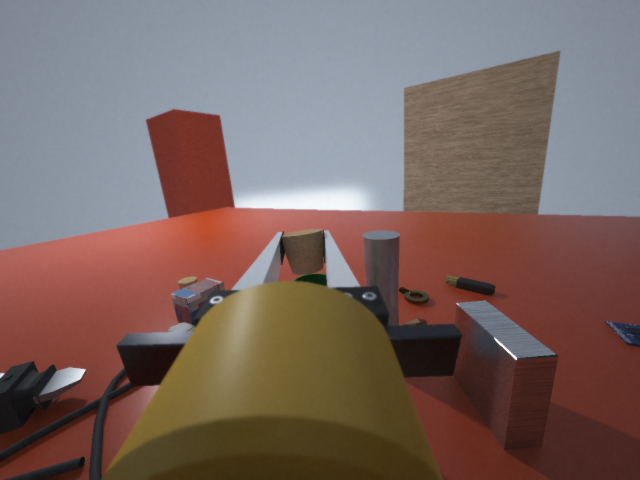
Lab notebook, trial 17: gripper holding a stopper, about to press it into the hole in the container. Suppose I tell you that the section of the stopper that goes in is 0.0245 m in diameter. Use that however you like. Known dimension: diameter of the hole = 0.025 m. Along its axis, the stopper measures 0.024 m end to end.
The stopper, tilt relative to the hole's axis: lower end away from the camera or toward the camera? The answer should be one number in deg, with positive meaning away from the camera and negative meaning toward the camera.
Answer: -7
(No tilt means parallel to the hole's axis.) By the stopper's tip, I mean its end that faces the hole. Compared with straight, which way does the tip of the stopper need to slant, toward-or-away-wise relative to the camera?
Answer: Away from the camera
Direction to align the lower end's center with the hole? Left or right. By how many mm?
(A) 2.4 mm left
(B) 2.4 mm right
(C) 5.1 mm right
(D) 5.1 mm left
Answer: B
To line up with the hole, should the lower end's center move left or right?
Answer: Right
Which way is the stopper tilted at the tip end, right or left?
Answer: Right
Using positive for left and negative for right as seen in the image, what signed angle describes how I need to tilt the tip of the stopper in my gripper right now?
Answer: 3°
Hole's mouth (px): (312, 281)
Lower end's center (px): (307, 269)
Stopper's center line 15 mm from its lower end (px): (304, 247)
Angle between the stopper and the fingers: 102 degrees
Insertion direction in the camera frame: [0.08, 0.96, 0.26]
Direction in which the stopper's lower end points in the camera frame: [0.14, 0.98, 0.15]
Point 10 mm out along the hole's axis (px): (311, 267)
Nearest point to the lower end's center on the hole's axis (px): (311, 268)
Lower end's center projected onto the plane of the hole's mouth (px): (309, 282)
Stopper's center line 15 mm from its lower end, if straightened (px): (305, 247)
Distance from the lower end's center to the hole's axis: 3.0 mm
